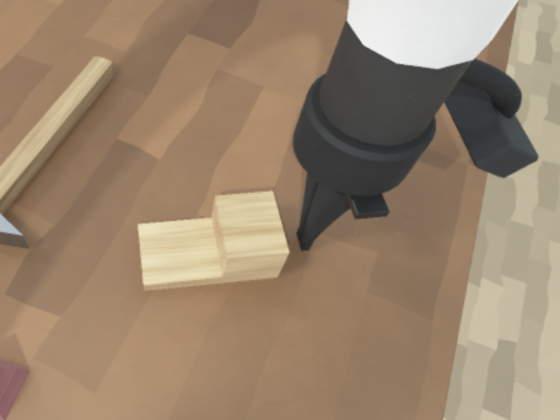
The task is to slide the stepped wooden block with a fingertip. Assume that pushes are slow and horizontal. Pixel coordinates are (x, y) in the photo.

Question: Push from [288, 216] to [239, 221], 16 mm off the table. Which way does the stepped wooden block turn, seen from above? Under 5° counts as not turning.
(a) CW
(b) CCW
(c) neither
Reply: b

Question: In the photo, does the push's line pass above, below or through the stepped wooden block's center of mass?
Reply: Above it

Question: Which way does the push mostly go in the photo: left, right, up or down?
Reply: left
